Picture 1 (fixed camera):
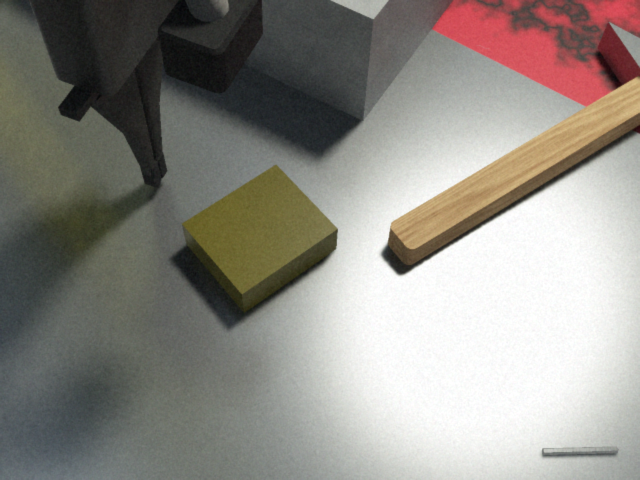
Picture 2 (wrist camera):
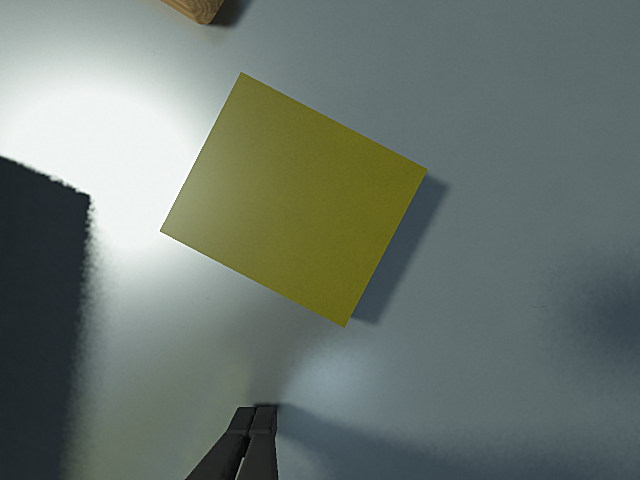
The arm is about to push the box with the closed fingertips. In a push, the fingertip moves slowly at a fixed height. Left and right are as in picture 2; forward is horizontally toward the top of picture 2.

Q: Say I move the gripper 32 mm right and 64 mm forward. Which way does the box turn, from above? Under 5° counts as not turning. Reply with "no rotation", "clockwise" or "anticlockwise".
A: anticlockwise
